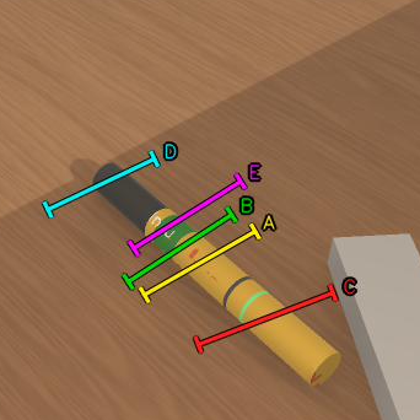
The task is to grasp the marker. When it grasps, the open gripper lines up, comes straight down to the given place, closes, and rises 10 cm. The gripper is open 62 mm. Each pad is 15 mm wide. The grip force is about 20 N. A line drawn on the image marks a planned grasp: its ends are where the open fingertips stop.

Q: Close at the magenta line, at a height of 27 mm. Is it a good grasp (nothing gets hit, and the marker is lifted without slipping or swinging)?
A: No
